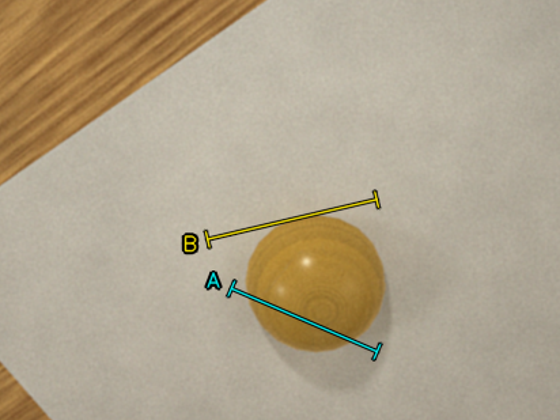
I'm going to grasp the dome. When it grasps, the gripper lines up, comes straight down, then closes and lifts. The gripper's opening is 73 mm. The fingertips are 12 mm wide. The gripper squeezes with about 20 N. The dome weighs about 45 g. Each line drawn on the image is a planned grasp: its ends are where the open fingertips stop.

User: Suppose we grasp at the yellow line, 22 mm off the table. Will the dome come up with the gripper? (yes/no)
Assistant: no
